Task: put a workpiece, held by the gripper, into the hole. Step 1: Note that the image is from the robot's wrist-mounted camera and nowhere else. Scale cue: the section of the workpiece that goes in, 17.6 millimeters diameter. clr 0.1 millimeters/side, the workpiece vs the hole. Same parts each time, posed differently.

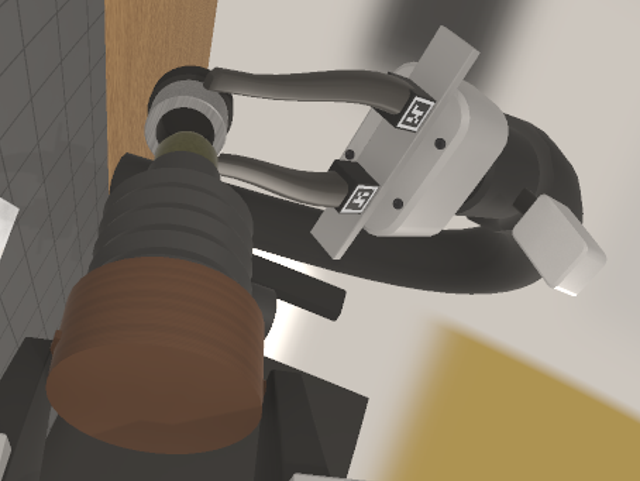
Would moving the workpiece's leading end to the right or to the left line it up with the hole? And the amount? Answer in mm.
Left, 1.7 mm
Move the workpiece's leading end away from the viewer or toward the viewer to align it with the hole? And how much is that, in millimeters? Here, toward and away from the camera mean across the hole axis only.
Away, 0.6 mm
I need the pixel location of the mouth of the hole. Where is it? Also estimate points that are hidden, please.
[185, 134]

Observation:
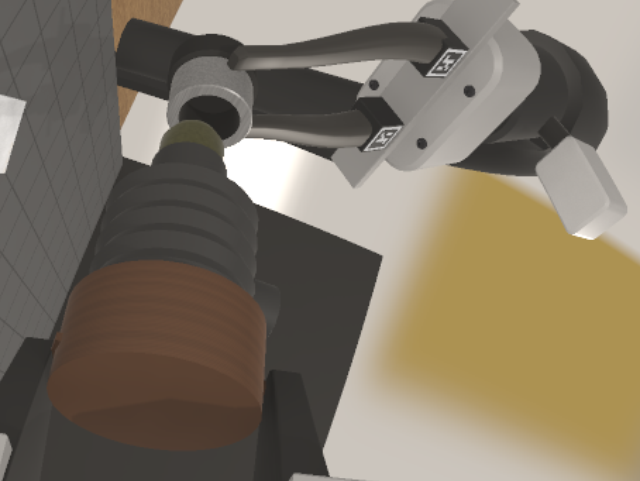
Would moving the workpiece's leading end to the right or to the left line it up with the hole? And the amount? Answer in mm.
Right, 3.8 mm
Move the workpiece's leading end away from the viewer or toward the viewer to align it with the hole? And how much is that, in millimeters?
Toward, 0.5 mm
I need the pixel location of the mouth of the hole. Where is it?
[209, 119]

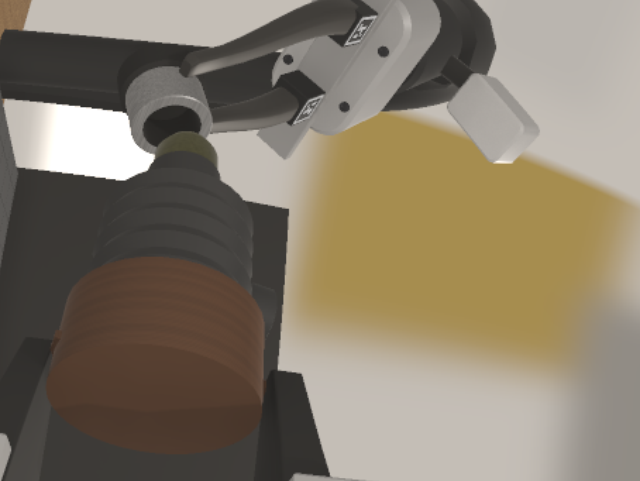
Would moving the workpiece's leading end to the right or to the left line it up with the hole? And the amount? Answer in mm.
Left, 2.8 mm
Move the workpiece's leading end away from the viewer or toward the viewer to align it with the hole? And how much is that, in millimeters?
Away, 1.6 mm
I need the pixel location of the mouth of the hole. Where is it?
[172, 127]

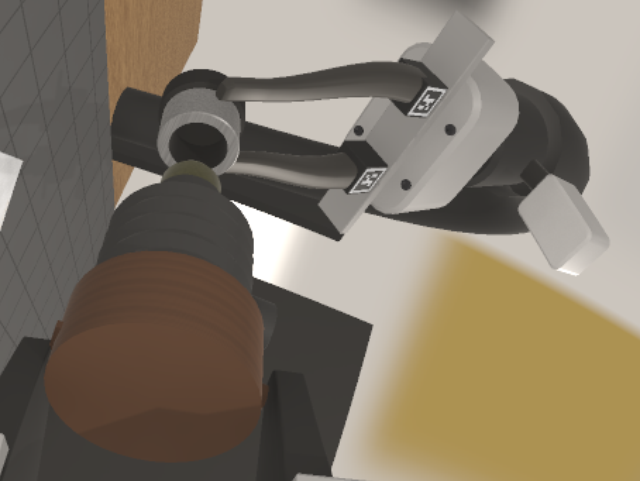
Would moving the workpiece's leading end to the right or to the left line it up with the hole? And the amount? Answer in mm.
Right, 0.6 mm
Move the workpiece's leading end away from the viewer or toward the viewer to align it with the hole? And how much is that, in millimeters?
Toward, 5.6 mm
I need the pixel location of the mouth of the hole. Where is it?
[198, 147]

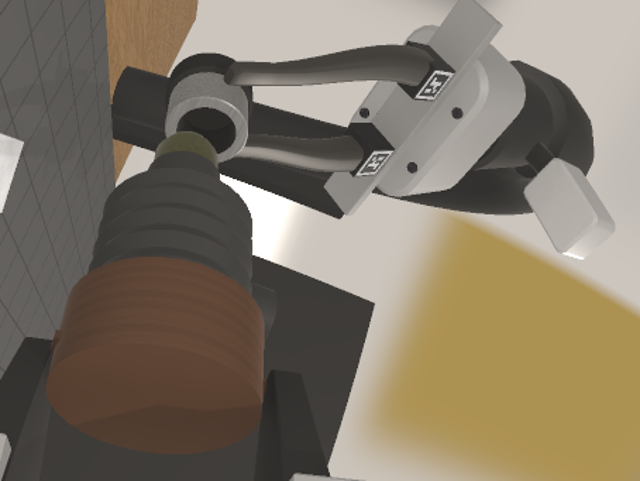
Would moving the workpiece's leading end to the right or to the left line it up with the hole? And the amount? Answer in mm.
Right, 4.8 mm
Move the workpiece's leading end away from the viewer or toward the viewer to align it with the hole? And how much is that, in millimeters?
Away, 0.4 mm
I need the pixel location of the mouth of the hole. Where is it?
[206, 132]

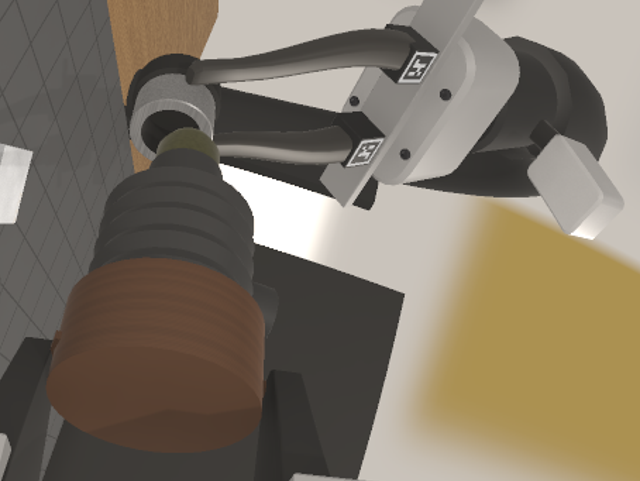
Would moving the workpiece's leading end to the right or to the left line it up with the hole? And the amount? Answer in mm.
Left, 5.8 mm
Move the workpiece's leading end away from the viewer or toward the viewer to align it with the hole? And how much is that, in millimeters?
Away, 2.4 mm
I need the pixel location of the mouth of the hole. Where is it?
[170, 134]
